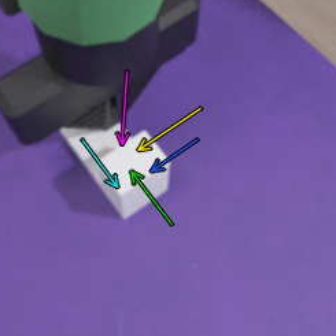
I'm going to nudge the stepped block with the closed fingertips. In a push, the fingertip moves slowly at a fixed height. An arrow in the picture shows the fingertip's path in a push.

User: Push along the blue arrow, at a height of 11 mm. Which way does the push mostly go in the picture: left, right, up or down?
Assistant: left

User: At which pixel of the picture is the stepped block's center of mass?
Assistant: (124, 166)

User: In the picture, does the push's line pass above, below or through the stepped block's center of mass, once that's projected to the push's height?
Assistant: Below it

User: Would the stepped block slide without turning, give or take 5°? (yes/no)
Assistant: no
